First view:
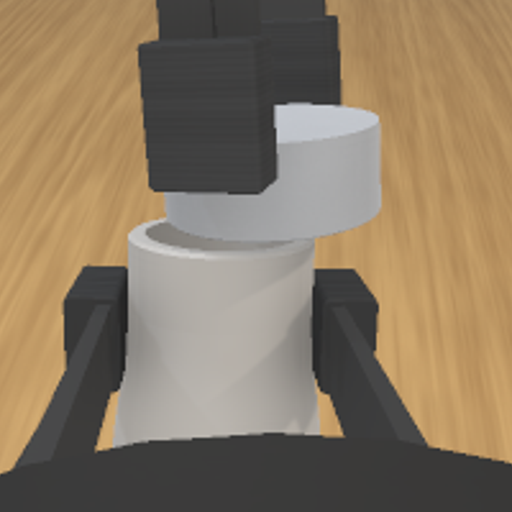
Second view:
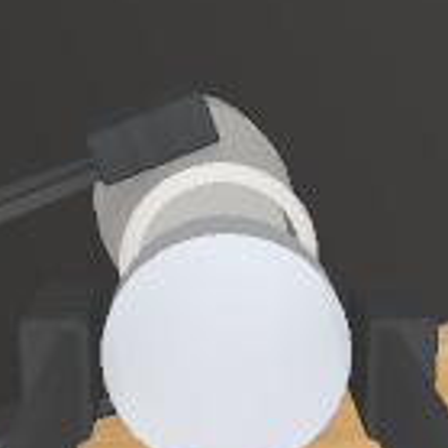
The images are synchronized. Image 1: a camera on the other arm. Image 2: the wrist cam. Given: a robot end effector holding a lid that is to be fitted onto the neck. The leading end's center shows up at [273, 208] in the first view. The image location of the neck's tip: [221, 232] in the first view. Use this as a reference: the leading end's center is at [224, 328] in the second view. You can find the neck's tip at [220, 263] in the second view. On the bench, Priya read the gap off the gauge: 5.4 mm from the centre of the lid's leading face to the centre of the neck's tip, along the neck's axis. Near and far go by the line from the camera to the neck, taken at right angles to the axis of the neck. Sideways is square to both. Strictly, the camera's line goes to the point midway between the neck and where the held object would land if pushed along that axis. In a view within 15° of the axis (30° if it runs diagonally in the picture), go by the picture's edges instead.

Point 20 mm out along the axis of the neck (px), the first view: [223, 127]
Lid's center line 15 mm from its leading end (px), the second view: [226, 355]
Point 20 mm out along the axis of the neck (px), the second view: [235, 298]
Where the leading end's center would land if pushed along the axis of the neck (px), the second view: [221, 317]
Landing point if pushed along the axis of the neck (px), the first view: [272, 237]
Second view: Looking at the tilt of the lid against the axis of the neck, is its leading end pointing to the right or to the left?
Right
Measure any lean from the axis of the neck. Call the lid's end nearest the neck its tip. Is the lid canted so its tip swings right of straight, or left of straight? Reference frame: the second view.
Right
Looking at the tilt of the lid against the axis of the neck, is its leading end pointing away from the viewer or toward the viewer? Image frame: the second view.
Away
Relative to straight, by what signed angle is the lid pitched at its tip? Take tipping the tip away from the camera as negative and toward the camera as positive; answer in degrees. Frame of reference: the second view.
-5.0°
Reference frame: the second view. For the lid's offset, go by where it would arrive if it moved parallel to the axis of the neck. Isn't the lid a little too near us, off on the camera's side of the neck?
No
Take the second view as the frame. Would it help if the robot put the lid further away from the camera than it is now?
No
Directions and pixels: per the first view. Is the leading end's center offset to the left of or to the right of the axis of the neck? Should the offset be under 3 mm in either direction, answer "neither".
Right
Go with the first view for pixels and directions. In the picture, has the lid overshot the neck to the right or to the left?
It has overshot to the right.
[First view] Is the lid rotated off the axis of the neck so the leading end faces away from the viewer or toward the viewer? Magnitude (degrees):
Away, 5.1 deg
